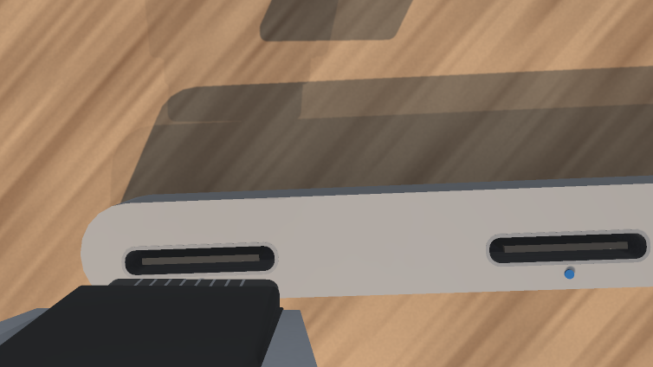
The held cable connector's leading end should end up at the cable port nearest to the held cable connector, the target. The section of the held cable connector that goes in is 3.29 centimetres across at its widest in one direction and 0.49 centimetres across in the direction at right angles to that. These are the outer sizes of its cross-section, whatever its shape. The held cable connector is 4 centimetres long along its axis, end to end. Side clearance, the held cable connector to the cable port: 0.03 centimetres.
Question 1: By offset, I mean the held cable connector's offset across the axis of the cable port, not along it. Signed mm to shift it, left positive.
3 mm
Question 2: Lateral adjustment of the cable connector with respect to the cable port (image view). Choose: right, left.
Left
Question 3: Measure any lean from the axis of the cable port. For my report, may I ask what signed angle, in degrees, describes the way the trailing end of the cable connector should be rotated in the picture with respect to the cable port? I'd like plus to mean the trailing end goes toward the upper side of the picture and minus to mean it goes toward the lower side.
+3°
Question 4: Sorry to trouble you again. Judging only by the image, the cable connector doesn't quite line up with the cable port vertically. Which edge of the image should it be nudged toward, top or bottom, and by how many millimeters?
Top, 2 mm
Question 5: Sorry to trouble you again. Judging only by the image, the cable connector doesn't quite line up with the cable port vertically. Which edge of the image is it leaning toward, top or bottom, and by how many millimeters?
Bottom, 2 mm
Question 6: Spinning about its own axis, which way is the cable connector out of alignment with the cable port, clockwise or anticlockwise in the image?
It's out clockwise.
